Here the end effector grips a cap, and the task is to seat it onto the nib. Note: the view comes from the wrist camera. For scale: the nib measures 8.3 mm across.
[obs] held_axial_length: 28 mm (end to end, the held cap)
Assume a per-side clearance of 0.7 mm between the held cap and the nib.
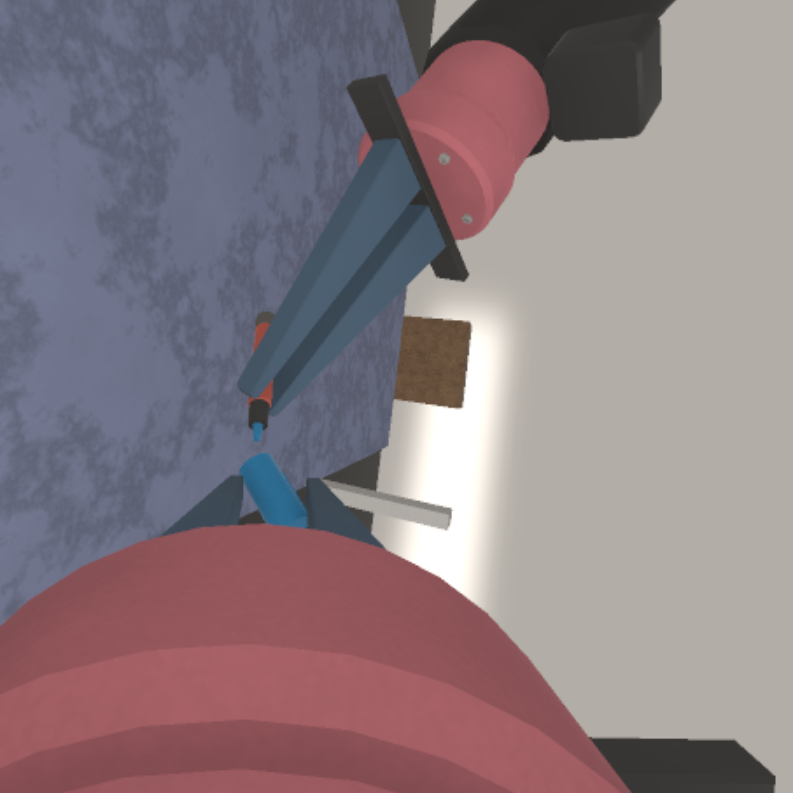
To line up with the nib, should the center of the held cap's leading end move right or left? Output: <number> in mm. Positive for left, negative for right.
0.1

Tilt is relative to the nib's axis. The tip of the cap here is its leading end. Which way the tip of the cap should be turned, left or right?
It should be turned to the right.

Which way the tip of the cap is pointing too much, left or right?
It points too much to the left.
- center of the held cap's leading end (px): (254, 465)
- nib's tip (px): (256, 439)
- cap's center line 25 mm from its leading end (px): (289, 522)
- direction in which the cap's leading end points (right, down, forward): [-0.52, -0.62, 0.59]
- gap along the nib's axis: 9.6 mm
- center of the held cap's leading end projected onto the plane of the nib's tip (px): (256, 442)
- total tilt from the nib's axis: 31.6 degrees
